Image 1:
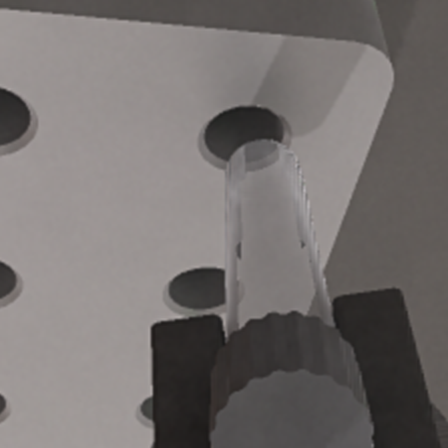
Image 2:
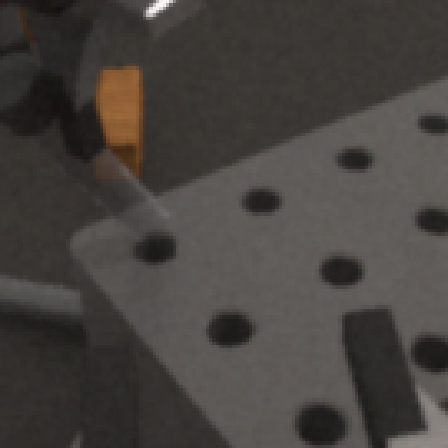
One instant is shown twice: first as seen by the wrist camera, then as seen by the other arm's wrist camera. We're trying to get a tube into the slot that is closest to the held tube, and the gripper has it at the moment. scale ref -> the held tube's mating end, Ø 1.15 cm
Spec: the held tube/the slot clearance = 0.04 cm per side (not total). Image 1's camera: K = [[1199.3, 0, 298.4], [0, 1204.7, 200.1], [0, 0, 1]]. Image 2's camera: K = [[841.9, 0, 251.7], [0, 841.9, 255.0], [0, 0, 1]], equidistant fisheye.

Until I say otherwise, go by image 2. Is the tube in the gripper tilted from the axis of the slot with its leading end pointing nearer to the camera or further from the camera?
further

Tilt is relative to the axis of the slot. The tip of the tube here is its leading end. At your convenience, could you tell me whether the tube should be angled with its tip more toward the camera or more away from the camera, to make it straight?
Toward

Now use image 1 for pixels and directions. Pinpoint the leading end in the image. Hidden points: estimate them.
(263, 175)

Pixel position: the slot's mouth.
(245, 139)

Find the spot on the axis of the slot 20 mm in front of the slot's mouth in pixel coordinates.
(258, 241)

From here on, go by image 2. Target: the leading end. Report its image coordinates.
(151, 225)

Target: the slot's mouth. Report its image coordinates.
(155, 247)

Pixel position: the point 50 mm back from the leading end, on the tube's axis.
(70, 144)

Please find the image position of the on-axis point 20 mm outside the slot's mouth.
(150, 193)

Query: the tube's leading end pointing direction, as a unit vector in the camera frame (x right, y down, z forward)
[0.29, 0.35, 0.89]

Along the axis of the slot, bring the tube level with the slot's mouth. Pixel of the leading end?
(153, 241)

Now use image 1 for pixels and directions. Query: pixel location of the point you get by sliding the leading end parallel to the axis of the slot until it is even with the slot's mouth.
(259, 145)

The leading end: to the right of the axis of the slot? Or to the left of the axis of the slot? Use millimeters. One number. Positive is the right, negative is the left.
+2.0

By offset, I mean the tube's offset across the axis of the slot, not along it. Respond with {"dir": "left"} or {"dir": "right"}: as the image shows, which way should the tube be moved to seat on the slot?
{"dir": "left"}
